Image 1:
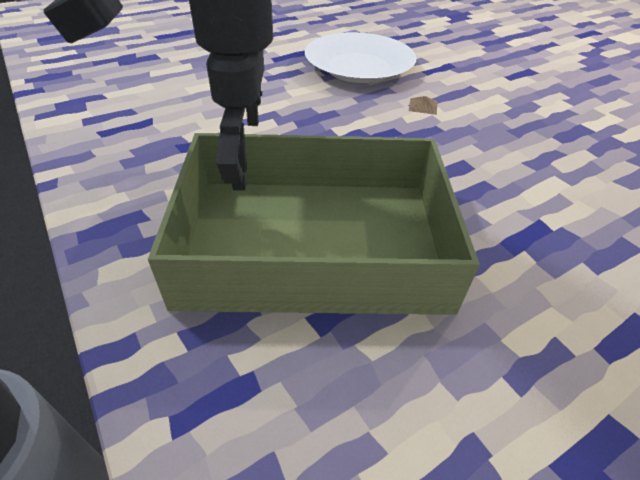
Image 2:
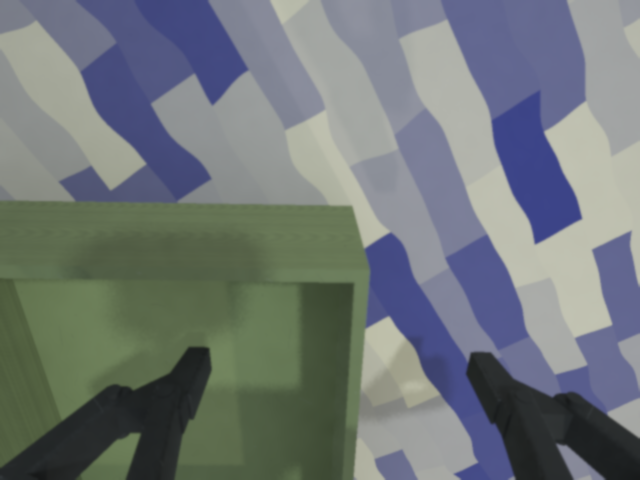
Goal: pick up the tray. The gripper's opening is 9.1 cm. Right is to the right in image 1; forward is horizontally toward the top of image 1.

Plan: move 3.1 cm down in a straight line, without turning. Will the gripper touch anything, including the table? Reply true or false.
false
